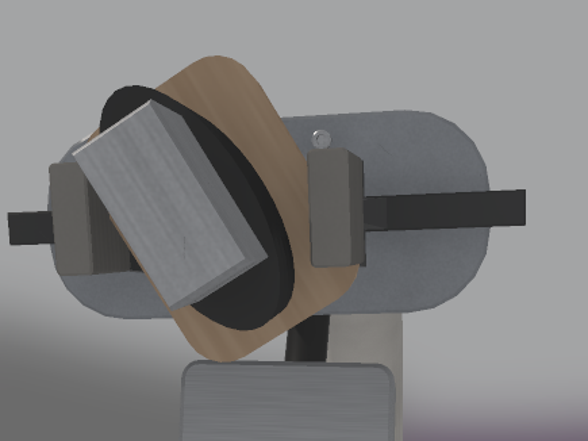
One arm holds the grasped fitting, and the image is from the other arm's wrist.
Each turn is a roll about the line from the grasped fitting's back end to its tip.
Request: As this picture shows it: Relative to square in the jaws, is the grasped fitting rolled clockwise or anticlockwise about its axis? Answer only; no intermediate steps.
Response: Anticlockwise

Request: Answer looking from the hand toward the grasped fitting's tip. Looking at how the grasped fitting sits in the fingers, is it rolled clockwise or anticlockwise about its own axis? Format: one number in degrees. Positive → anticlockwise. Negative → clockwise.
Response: -30

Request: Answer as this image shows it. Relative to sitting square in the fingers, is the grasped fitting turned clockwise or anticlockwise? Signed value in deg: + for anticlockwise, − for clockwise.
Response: 30

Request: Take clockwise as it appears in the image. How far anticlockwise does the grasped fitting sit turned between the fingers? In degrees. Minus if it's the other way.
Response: 30
